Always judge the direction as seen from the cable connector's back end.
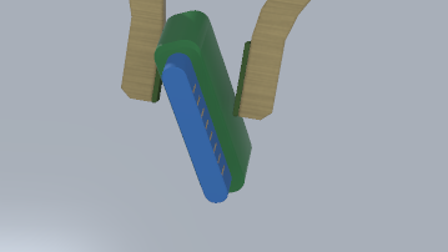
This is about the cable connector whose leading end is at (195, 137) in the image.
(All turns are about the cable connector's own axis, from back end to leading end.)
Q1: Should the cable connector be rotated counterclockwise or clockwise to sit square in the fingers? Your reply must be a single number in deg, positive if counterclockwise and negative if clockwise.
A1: 24.4
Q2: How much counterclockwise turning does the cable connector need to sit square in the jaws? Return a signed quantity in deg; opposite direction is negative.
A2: 24.4
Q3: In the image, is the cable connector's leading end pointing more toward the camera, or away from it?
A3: Toward
